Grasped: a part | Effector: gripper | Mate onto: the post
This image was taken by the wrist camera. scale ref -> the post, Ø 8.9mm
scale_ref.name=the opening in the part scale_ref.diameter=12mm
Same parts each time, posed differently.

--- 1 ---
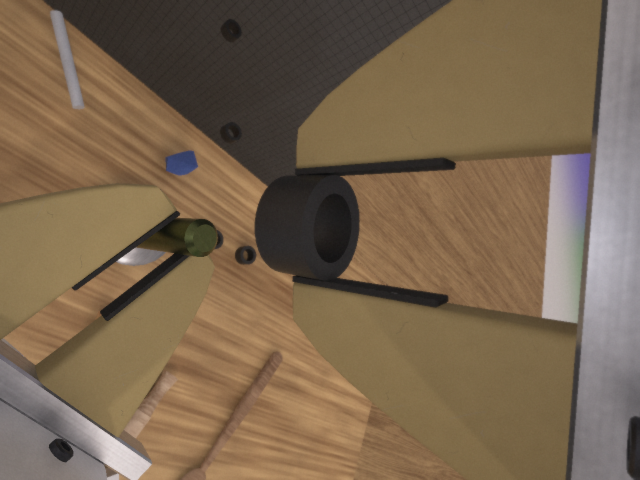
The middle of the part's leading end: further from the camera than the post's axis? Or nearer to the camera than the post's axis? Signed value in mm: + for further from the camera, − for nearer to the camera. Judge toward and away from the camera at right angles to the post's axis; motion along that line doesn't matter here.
0.0

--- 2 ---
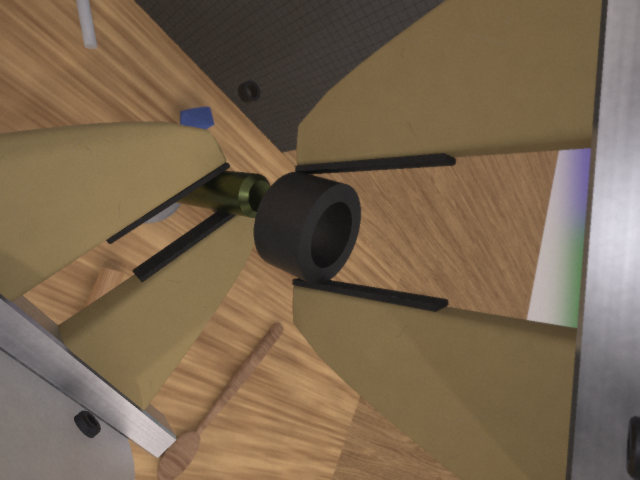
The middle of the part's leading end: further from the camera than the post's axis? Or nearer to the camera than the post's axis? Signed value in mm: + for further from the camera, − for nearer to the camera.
0.8

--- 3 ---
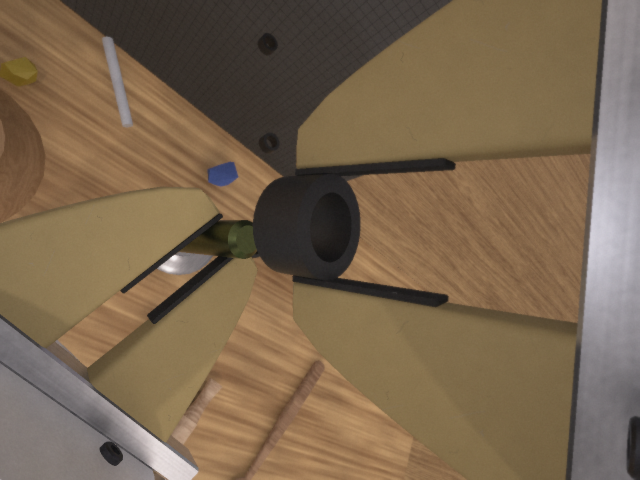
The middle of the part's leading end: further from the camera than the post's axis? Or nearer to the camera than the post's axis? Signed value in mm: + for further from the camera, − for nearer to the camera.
-2.8

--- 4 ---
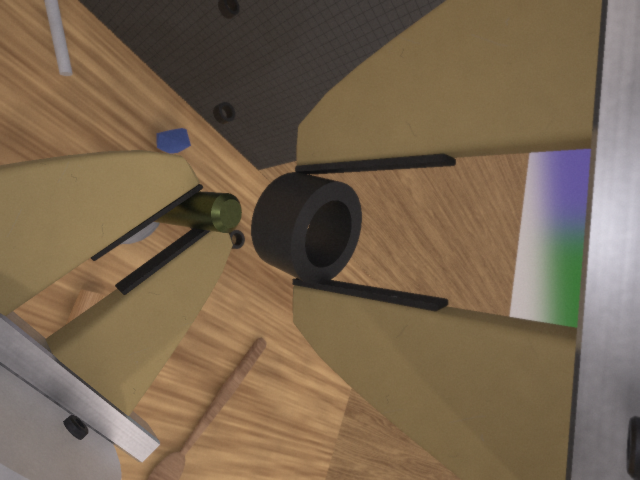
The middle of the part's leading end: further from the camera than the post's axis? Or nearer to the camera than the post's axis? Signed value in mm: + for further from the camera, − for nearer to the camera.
-2.1

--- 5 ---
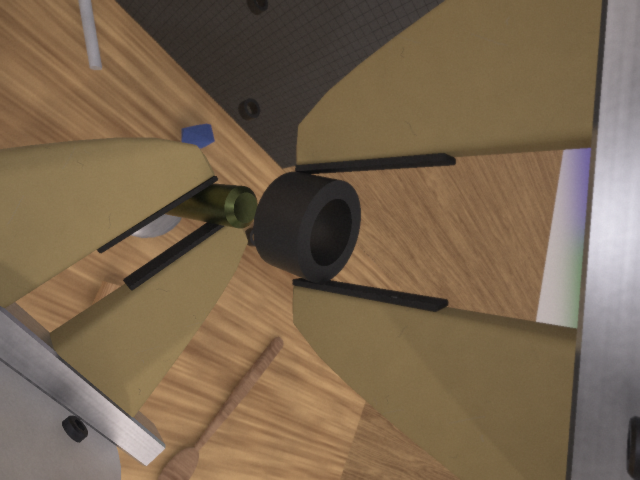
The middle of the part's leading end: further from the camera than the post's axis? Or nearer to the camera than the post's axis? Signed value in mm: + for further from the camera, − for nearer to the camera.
0.5

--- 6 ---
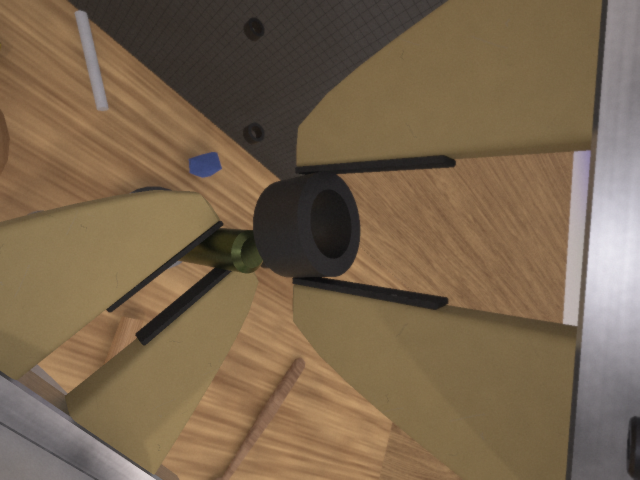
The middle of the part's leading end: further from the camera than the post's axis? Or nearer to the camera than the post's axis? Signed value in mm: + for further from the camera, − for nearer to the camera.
0.7

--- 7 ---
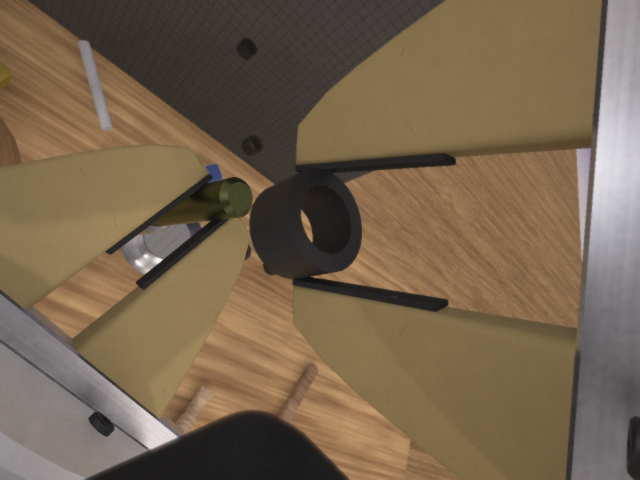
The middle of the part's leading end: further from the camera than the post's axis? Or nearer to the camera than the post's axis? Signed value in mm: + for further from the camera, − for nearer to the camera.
-1.4

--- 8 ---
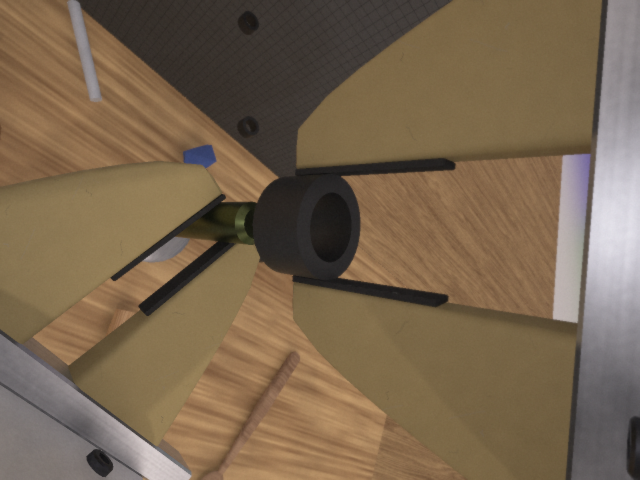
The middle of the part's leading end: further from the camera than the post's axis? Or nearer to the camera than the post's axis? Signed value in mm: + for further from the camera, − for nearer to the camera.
0.0
